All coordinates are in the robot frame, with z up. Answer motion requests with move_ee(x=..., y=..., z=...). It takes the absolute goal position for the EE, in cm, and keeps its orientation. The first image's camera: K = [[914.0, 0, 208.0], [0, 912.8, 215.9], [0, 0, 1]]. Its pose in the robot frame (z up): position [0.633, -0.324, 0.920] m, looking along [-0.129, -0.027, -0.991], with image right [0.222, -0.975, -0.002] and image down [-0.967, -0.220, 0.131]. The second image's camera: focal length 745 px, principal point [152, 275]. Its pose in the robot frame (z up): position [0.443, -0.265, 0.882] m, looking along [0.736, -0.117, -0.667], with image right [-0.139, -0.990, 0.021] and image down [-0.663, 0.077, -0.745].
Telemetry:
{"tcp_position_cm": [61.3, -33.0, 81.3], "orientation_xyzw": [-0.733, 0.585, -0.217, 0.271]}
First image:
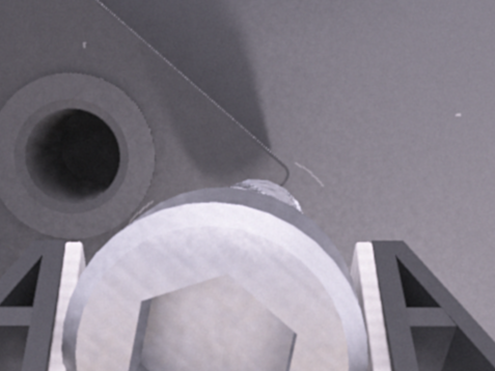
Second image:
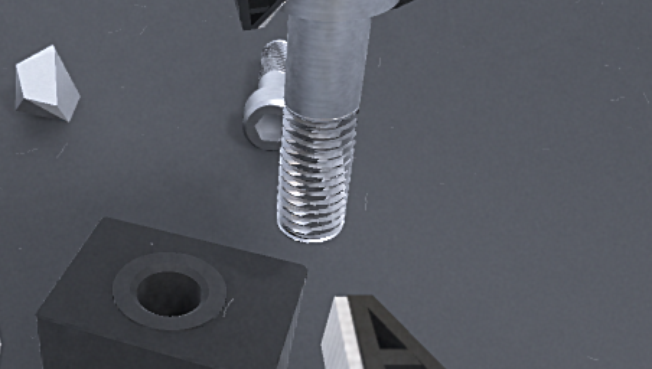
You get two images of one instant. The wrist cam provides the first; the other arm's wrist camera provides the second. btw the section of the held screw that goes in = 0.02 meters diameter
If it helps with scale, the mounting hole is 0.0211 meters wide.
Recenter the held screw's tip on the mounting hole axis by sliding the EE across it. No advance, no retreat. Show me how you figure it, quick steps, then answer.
Now at [61.3, -33.0, 81.3]
Move by [0.3, 4.1, 0.0]
x: 61.3 + 0.3 = 61.6
y: -33.0 + 4.1 = -28.9
z: 81.3 + 0.0 = 81.3
Final answer: move_ee(x=61.6, y=-28.9, z=81.3)
